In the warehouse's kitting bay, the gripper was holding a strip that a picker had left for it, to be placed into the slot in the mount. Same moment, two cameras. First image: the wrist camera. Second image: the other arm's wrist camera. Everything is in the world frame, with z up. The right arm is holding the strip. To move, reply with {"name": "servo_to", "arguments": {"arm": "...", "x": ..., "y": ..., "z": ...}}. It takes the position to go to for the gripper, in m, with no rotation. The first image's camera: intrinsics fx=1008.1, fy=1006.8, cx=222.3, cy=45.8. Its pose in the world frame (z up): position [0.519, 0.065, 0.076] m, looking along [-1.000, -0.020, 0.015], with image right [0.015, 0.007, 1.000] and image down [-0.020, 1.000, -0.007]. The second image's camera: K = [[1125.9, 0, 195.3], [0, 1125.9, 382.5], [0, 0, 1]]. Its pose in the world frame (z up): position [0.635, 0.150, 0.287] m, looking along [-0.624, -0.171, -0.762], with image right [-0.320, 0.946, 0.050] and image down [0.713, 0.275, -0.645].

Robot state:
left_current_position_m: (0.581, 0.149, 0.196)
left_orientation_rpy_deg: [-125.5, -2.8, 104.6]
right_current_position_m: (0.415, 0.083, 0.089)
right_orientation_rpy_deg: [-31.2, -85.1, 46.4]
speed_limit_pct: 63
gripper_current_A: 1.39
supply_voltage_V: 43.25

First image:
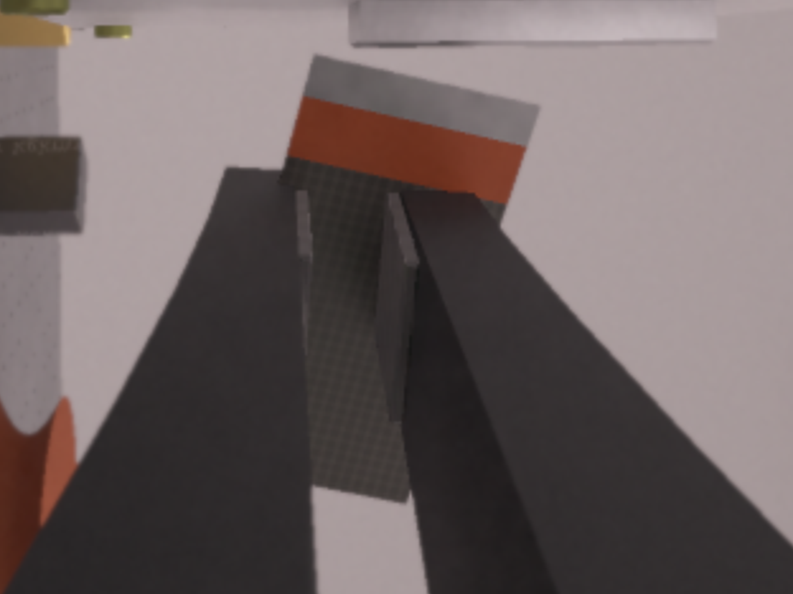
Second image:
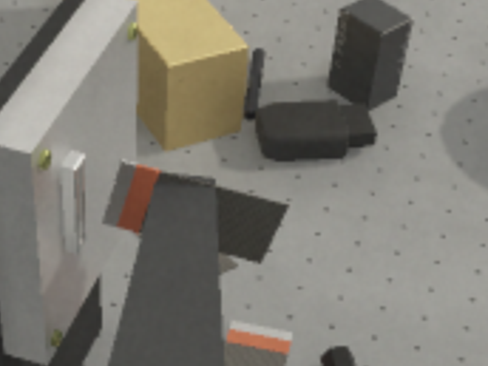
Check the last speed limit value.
63%

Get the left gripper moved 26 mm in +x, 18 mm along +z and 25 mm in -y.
{"name": "servo_to", "arguments": {"arm": "left", "x": 0.607, "y": 0.124, "z": 0.214}}
